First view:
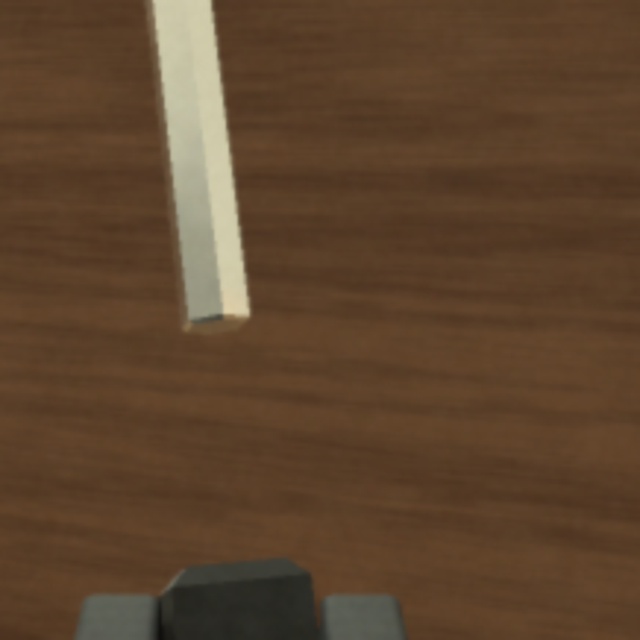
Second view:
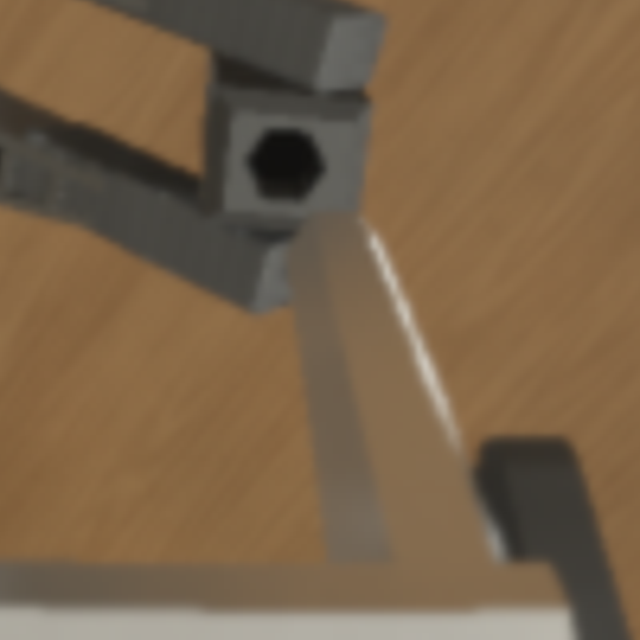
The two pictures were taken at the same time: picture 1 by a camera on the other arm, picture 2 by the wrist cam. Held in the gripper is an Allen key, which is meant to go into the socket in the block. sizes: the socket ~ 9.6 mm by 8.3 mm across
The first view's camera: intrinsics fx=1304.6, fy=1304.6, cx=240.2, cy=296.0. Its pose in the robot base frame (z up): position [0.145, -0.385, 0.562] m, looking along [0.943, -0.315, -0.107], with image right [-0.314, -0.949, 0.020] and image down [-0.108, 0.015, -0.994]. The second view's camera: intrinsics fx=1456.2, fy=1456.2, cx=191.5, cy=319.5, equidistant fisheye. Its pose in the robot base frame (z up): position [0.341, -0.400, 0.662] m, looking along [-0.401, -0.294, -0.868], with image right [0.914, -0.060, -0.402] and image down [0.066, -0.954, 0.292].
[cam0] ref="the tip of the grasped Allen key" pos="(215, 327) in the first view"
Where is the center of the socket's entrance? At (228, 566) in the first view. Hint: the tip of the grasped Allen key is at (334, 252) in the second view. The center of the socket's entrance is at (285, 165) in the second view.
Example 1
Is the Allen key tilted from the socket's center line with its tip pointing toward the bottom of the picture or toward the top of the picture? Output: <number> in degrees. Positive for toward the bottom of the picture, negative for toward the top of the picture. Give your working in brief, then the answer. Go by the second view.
Tip at (334, 252)
50 mm back along its center line: (389, 453)
If it were straight, that would be at (406, 469)
The difference has a component of 16.5 px toward the top of the picture
At about 15.76 px/mm, that's 16.5 / 15.76 = 1.0 mm
Its rear end leans asin(1.0 / 50) = 1° that way, so its tip points toward the bottom of the picture
Answer: 1

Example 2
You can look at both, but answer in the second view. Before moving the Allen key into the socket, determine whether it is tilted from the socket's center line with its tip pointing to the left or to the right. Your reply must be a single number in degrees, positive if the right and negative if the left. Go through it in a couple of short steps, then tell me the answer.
Tip at (334, 252)
50 mm back along its center line: (389, 453)
If it were straight, that would be at (406, 469)
The difference has a component of 17.6 px to the left
At about 16.9 px/mm, that's 17.6 / 16.9 = 1.0 mm
Its rear end leans asin(1.0 / 50) = 1° that way, so its tip points to the right
Answer: 1

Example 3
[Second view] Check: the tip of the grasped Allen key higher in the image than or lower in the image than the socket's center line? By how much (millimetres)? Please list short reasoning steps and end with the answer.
Tip at (334, 252), socket at (285, 165)
Gap along the axis ≈ 29.7 mm
Pushed straight in, it lands at (310, 184)
Its miss has a component of 19.2 px toward the bottom of the picture
Scale that way ≈ 8.84 px/mm
Offset = 19.2 / 8.84 = 2.2 mm
Answer: 2.2 mm lower

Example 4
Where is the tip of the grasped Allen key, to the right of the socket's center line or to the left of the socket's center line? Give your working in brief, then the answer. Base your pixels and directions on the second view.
Tip at (334, 252), socket at (285, 165)
Gap along the axis ≈ 29.7 mm
Pushed straight in, it lands at (310, 184)
Its miss has a component of 25.9 px to the right
Scale that way ≈ 9.02 px/mm
Offset = 25.9 / 9.02 = 2.9 mm
Answer: Right
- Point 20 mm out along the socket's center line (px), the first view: (211, 398)
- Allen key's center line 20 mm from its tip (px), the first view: (198, 177)
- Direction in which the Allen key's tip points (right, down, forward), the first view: [0.12, 0.96, -0.25]
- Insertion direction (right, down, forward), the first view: [0.10, 0.96, -0.28]
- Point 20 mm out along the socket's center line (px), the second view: (296, 205)
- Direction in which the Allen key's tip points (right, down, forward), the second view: [0.03, -0.28, 0.96]
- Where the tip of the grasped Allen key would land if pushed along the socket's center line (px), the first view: (240, 567)

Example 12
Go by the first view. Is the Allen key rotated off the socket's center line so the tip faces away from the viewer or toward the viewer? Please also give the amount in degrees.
1° away

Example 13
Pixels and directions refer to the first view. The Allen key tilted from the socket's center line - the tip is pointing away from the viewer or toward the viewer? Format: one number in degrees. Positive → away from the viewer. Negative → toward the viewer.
1

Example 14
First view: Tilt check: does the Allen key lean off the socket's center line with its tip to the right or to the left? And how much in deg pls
1° right

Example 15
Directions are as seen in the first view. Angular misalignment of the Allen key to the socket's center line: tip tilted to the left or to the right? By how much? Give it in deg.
1° right
